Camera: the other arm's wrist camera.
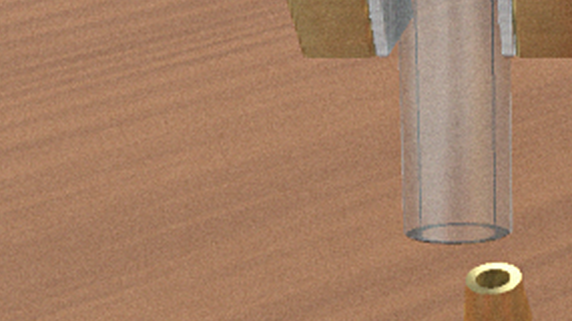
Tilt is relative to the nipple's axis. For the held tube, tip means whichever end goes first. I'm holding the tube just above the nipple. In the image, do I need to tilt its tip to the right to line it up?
Yes

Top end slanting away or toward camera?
away

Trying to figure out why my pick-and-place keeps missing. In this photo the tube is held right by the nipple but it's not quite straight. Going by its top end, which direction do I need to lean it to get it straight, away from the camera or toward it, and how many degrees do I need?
Toward the camera, 19°

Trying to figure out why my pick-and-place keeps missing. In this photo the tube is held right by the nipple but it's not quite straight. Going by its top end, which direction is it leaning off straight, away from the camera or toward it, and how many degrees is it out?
Away from the camera, 19°

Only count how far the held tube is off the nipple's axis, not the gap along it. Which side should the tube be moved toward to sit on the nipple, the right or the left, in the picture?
right

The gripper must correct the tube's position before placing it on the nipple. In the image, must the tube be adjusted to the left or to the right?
To the right

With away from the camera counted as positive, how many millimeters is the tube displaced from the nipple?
2 mm

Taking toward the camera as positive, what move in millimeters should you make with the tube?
2 mm

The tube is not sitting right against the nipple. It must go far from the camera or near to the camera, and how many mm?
Near to the camera, by 2 mm.
